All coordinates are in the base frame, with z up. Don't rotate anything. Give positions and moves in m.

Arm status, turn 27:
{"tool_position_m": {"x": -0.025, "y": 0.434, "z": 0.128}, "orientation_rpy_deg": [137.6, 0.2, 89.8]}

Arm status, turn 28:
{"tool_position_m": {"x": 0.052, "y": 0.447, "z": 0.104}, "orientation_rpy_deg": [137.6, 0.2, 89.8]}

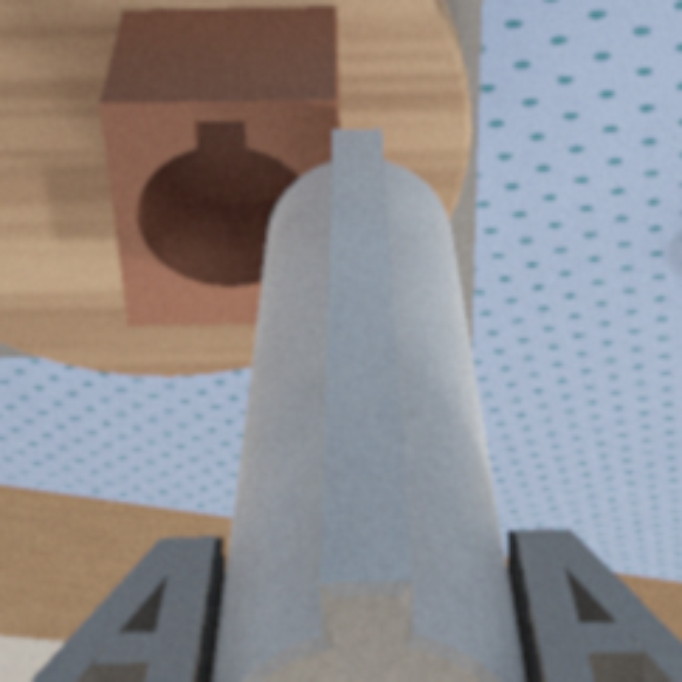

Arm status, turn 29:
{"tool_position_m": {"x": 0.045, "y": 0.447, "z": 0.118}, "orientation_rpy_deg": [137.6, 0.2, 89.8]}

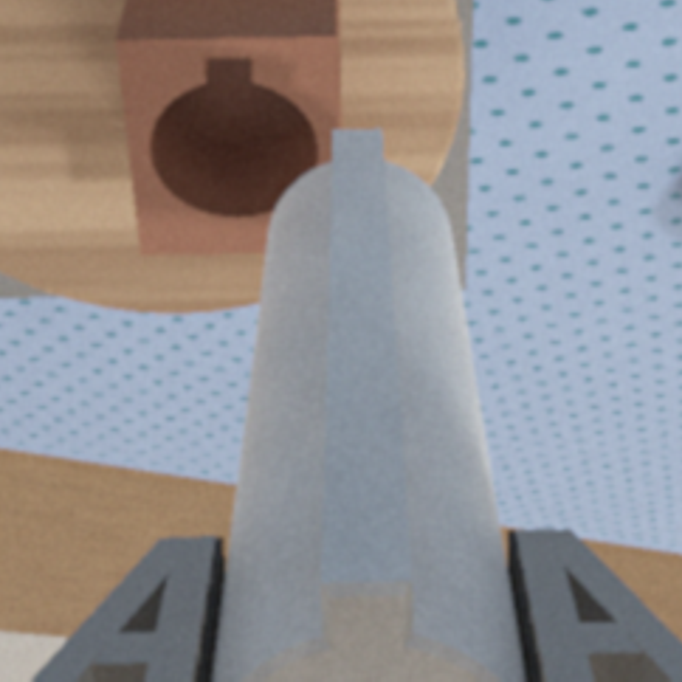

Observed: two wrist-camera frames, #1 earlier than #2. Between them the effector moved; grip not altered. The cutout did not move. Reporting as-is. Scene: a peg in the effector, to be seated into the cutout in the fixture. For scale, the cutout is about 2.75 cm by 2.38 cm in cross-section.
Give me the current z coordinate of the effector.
0.118 m
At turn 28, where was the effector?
{"x": 0.052, "y": 0.447, "z": 0.104}
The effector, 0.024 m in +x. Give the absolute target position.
{"x": 0.069, "y": 0.447, "z": 0.118}
